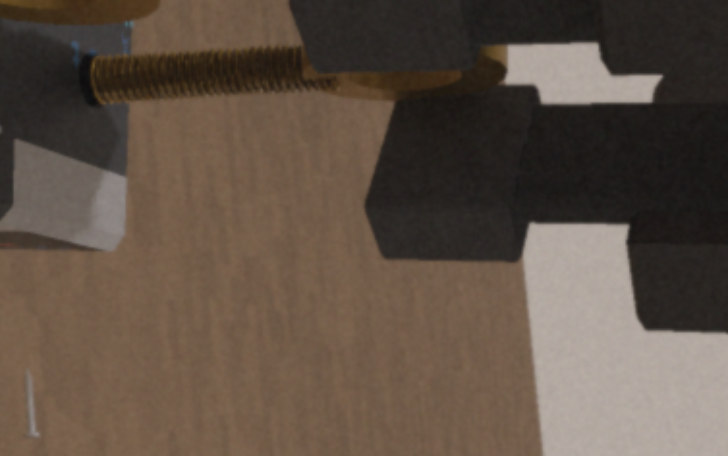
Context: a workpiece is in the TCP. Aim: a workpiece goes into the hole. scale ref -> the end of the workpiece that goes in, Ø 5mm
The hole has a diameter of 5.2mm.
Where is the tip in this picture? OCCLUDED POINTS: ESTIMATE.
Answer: [98, 80]
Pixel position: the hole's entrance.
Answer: [93, 80]
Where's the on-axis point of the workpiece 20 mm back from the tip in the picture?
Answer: [283, 68]
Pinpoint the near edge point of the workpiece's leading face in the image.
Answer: [89, 80]
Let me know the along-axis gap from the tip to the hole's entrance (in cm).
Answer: 0.06
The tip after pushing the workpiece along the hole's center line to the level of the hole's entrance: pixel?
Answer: [93, 80]
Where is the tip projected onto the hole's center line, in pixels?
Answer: [98, 80]
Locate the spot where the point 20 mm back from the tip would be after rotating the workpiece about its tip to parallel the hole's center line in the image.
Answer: [273, 76]
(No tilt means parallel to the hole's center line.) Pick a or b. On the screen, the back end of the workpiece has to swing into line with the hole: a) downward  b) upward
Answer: a
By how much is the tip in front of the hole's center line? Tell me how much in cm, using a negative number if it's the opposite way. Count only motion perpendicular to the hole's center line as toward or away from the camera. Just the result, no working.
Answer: 0.00
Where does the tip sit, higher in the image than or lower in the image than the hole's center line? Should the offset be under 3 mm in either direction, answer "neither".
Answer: neither
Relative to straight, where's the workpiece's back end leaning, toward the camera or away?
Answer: It's leaning away from the camera.
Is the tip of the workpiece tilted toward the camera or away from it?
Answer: toward
